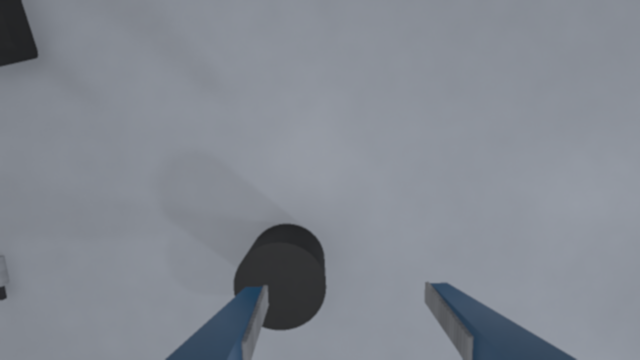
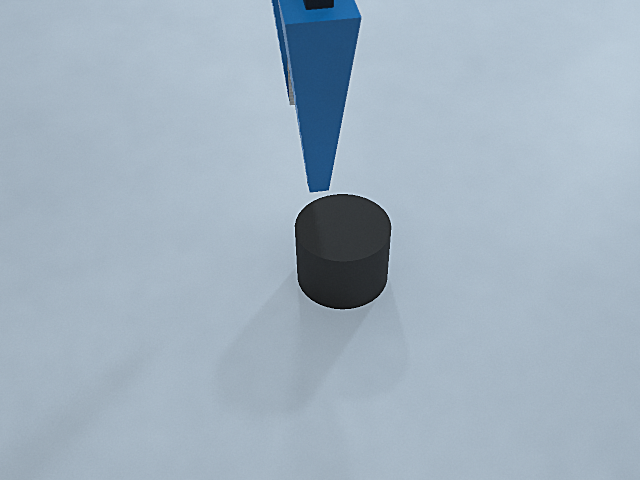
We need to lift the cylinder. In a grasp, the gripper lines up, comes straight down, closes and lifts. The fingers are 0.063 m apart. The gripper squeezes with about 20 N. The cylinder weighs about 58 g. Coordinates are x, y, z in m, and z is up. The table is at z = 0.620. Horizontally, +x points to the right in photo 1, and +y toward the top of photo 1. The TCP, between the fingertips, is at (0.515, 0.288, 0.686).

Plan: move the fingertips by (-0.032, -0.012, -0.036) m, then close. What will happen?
It's held firmly, and lifts cleanly.
